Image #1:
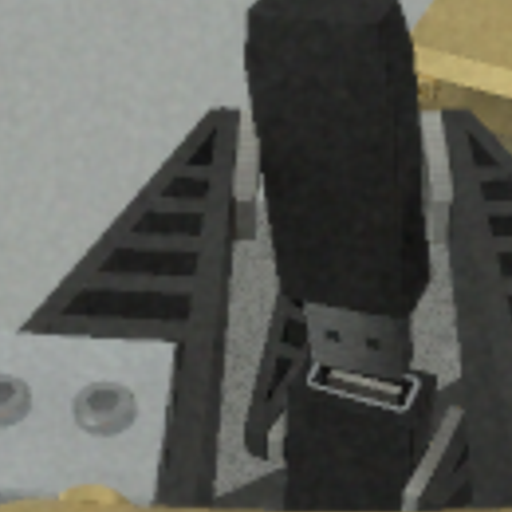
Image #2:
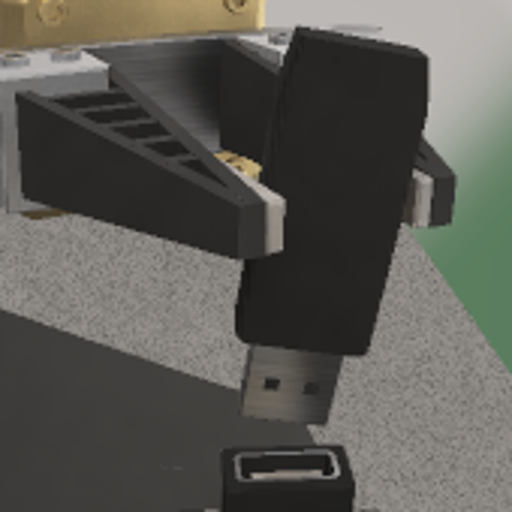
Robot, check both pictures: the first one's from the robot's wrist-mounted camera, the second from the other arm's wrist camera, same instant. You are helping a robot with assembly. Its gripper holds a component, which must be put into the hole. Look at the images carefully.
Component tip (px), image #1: [363, 361]
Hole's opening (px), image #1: [363, 382]
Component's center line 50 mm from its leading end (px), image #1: [322, 5]
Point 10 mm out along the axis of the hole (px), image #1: [367, 329]
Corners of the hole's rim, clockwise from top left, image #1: [324, 356], [415, 381], [403, 408], [310, 382]
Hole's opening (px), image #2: [286, 465]
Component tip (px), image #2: [282, 413]
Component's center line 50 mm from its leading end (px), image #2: [361, 43]
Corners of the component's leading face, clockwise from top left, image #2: [237, 399], [323, 409], [327, 427], [238, 417]
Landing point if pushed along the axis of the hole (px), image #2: [280, 454]
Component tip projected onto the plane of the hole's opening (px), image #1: [360, 397]
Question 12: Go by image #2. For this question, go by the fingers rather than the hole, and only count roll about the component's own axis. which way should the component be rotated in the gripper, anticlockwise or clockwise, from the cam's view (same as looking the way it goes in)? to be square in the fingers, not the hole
anticlockwise
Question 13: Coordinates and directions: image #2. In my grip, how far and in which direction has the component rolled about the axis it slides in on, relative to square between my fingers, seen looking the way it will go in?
24° clockwise
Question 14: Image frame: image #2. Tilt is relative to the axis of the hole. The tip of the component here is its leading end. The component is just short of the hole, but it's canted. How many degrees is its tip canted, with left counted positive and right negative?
+8°
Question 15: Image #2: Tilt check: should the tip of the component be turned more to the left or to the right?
right
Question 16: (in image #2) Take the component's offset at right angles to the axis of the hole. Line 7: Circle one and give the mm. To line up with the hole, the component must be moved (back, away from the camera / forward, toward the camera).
Forward, toward the camera, 3 mm
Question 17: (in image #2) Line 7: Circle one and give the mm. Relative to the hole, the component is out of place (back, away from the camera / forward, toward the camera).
Back, away from the camera, 3 mm
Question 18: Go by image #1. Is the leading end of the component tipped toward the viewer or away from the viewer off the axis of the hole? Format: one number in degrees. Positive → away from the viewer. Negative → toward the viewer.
-3
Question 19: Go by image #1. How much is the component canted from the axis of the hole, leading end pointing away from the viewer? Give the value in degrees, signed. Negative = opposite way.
-3
